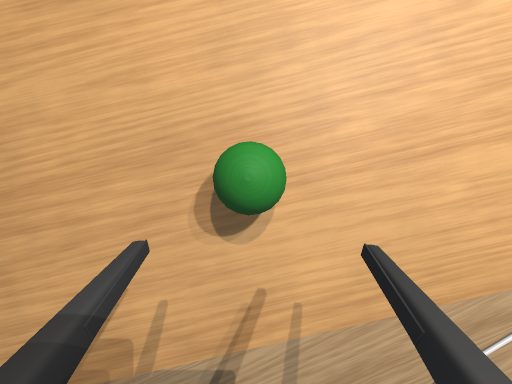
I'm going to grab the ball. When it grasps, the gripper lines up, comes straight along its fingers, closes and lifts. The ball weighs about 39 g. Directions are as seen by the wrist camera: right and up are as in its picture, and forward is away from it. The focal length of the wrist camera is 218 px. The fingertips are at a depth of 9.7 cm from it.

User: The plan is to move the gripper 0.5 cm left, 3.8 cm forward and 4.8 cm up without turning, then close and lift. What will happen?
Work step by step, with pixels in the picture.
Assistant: Open fingertips: (170, 153) and (323, 156)
Their height above the table: 3.9 cm
Way in: clear.
The fingers overlap it by 1.2 cm from their tips.
They meet a corner or a slope.
That's too steep for friction to hold.
Answer: It slips out of the fingers as they lift.

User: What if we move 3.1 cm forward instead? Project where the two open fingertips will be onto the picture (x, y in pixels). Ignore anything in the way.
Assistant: (174, 231) and (336, 234)
